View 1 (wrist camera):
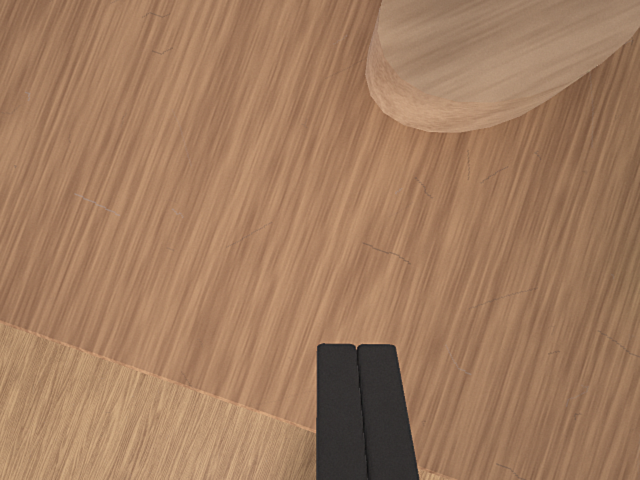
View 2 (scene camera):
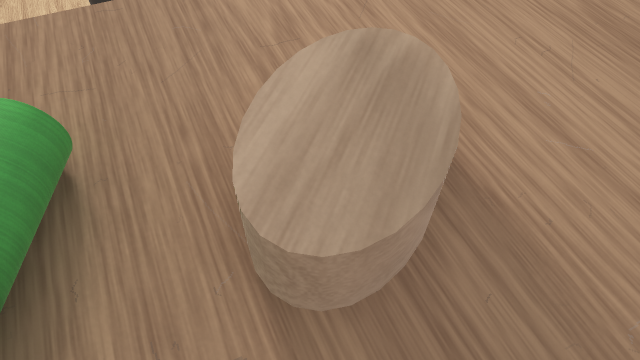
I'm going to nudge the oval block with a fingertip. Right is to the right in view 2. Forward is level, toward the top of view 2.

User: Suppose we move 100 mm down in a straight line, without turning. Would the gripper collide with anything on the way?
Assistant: Yes.
